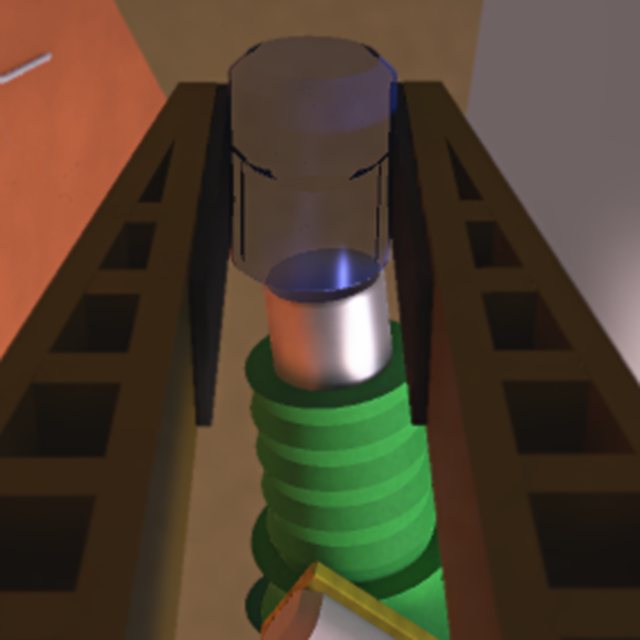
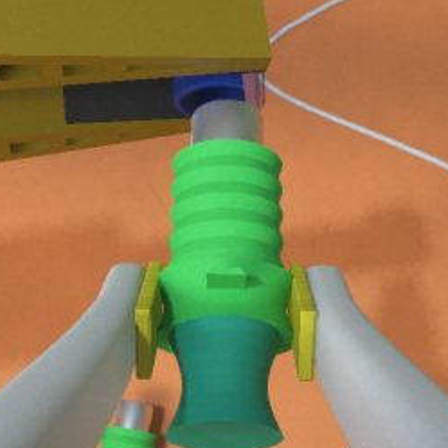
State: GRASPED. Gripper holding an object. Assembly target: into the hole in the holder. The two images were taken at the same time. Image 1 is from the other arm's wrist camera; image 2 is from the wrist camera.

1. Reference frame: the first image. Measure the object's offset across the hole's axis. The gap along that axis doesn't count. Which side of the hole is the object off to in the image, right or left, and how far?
Right, 1.6 mm
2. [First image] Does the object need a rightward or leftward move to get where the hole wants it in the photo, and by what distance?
Leftward, 1.6 mm
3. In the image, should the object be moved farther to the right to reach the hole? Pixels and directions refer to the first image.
No
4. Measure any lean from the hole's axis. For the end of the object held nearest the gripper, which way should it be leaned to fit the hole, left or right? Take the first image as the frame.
left
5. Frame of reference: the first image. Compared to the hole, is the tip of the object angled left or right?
Left.
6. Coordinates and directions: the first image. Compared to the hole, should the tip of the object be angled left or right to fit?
Right.
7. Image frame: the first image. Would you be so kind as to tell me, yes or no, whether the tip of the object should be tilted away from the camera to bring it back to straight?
No
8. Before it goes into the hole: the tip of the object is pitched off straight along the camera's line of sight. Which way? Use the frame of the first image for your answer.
Away from the lens
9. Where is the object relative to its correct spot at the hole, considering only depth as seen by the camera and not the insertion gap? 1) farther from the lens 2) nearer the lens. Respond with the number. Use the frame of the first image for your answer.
1
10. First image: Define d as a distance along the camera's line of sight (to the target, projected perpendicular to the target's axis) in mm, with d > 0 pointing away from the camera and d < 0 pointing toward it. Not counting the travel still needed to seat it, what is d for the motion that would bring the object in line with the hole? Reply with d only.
-1.5
